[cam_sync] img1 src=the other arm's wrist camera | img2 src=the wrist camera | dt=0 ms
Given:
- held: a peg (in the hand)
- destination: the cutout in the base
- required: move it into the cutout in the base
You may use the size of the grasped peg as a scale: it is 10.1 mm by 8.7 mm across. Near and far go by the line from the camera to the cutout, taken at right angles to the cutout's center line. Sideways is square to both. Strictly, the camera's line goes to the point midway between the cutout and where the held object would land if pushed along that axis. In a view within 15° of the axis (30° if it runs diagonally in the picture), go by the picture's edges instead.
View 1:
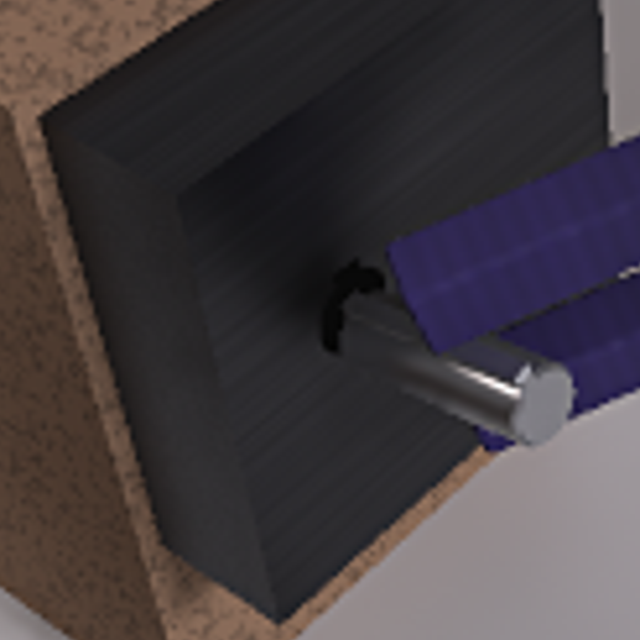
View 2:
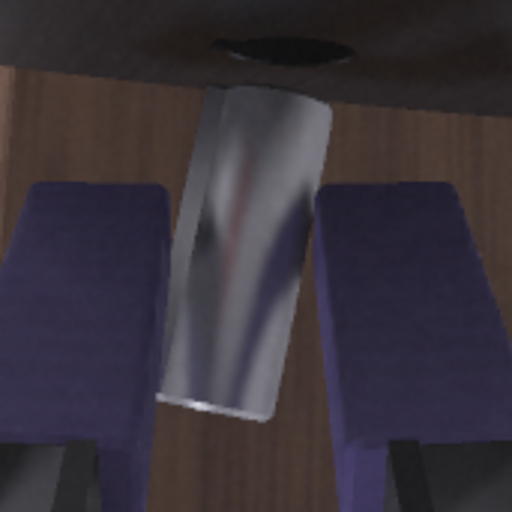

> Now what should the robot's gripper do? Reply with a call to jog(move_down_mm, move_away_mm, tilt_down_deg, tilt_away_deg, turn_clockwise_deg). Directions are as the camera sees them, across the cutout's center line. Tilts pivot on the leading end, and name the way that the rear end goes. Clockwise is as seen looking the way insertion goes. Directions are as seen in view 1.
jog(-0.9, 1.1, 5, 8, 17)
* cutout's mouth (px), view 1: (354, 311)
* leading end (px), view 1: (368, 329)
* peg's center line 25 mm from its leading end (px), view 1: (544, 405)
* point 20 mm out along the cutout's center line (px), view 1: (496, 392)
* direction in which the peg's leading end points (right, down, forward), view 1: [-0.78, -0.27, 0.57]
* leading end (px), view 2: (280, 97)
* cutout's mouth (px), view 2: (291, 52)
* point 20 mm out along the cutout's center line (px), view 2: (281, 305)
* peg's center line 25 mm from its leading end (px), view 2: (215, 407)
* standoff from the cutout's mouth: 3 mm
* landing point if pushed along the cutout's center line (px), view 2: (281, 55)
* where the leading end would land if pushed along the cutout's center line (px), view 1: (345, 316)
